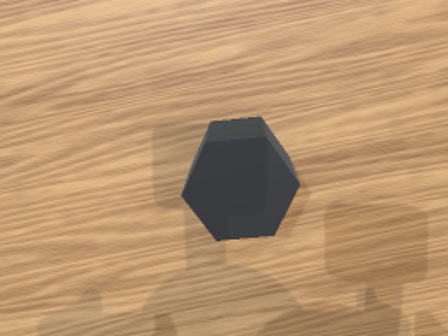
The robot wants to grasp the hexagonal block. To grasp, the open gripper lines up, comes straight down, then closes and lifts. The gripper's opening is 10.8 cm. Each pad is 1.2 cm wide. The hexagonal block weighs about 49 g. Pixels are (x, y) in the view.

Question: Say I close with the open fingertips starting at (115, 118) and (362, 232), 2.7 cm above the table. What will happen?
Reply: It's held firmly, and lifts cleanly.
